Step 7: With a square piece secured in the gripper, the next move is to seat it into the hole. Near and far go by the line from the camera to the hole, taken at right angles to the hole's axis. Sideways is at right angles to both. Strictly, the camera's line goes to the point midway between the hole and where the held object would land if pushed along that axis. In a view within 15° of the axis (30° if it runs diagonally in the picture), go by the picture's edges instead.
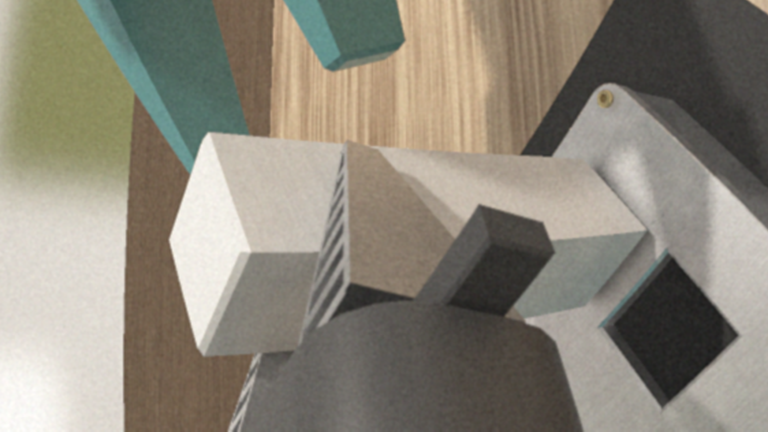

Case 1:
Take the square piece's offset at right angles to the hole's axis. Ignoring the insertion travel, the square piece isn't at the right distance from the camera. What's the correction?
Bring it closer to the camera.
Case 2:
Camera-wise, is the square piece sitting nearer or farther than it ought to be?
farther
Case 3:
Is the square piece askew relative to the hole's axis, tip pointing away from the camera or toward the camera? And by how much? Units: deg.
Toward, 1.0°
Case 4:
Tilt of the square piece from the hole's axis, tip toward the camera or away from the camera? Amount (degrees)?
Toward, 1.0°
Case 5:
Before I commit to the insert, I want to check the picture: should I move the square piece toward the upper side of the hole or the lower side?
Move it toward the lower side in the picture.
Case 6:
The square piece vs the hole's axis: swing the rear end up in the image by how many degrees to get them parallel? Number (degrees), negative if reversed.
0.6
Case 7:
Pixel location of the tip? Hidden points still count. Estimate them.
(587, 232)
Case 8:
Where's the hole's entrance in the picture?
(665, 332)
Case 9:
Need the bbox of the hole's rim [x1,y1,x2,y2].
[600, 252, 737, 409]
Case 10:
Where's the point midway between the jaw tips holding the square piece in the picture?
(329, 209)
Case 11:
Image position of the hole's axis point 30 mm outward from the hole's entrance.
(604, 352)
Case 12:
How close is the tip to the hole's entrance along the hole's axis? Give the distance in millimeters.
2 mm
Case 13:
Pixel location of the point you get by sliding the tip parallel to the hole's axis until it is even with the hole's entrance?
(591, 232)
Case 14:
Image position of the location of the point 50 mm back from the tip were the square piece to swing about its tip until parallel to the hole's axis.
(466, 238)
